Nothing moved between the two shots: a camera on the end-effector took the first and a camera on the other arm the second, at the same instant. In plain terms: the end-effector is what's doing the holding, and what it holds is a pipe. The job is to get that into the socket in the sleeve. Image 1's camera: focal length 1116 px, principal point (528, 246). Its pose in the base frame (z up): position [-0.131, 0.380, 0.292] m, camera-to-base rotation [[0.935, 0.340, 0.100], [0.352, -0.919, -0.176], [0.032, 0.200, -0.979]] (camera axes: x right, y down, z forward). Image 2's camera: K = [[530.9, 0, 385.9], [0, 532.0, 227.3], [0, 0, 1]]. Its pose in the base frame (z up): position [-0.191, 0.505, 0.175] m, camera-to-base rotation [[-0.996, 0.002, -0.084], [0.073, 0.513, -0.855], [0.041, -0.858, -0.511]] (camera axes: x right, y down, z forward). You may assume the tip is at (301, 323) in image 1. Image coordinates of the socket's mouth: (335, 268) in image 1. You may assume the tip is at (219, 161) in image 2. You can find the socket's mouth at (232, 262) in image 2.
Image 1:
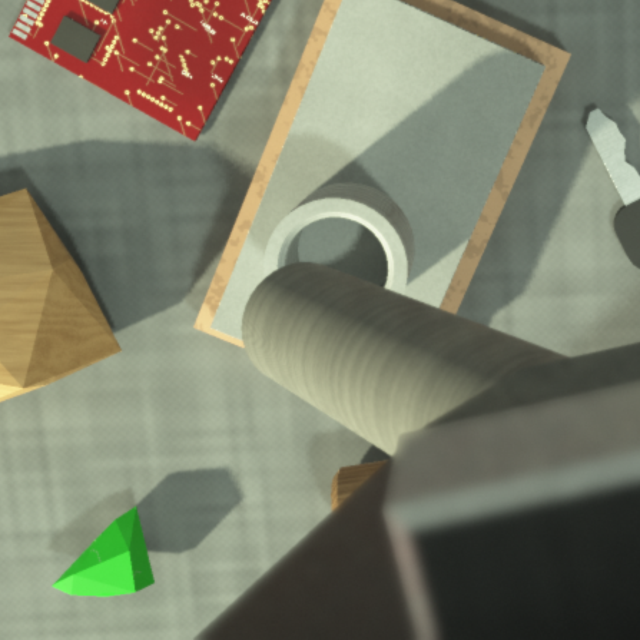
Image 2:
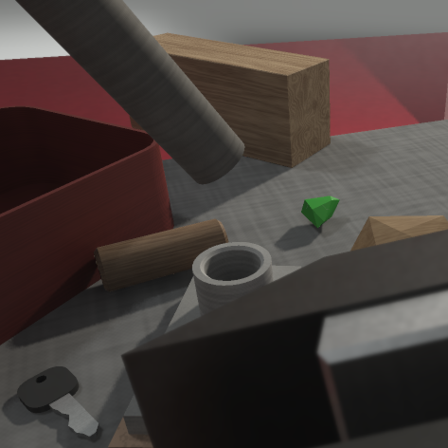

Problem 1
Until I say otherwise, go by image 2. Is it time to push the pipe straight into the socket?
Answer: Not yet. Swing the pipe's rear end 31.6° to the right and 6.2° away from the viewer, pivoting on its tip. Then slide it straight in.
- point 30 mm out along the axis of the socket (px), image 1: (315, 301)
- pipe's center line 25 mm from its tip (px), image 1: (360, 352)
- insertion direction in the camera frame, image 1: [-0.03, -0.20, 0.98]
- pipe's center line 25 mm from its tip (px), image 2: (173, 111)
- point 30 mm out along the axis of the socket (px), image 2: (224, 199)
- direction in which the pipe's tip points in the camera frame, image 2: [0.43, 0.62, 0.66]
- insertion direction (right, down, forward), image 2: [-0.04, 0.86, 0.51]
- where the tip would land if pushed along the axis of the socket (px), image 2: (232, 262)
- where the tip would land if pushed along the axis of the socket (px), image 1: (335, 268)
